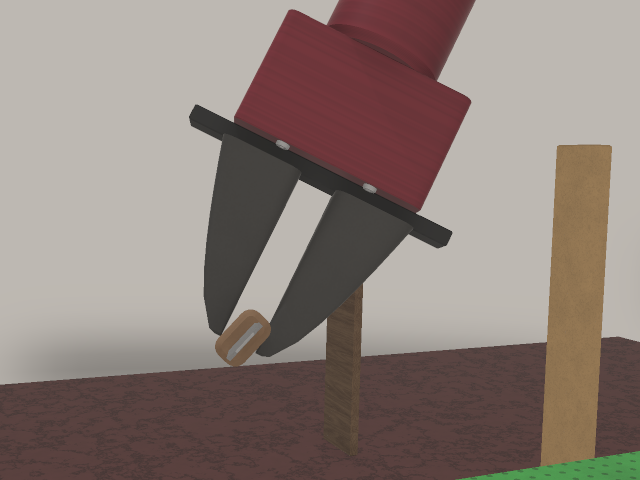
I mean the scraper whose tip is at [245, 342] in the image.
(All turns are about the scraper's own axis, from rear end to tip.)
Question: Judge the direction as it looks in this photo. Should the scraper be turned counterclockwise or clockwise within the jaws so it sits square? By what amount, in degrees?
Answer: counterclockwise, 17 degrees
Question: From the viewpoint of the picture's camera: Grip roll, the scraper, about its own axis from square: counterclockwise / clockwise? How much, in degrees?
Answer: clockwise, 17 degrees
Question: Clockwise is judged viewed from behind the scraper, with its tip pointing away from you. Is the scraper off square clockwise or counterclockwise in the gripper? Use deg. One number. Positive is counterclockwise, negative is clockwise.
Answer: 17
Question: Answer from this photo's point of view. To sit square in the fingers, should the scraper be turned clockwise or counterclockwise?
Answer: counterclockwise
